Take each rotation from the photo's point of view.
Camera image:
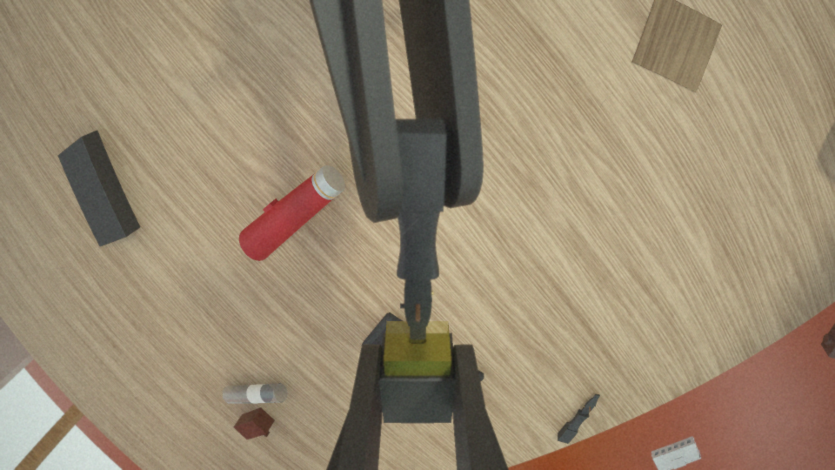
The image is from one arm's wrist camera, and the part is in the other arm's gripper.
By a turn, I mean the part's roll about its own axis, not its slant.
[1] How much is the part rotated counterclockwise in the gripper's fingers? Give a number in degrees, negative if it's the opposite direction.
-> -20

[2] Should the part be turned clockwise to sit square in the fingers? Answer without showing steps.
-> No
